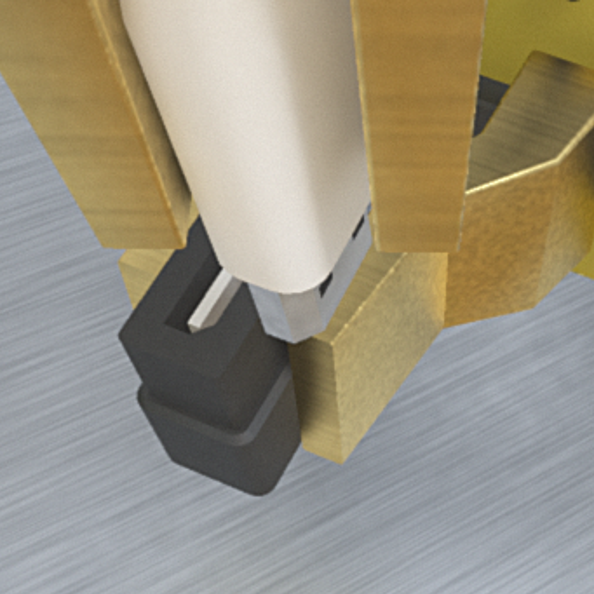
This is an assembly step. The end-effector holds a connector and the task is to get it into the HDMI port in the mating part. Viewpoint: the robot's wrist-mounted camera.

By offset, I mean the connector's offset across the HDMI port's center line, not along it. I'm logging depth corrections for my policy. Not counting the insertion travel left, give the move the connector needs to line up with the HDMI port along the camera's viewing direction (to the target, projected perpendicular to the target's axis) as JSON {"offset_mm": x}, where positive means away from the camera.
{"offset_mm": 15.9}
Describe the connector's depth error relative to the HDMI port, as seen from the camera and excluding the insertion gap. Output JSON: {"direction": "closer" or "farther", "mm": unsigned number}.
{"direction": "closer", "mm": 15.9}
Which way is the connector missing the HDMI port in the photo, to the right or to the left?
It's missing it to the right.
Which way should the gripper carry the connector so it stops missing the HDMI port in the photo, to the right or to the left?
It should carry it to the left.
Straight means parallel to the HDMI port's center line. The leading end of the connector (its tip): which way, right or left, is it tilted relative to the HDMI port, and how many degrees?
Right, 2.2°
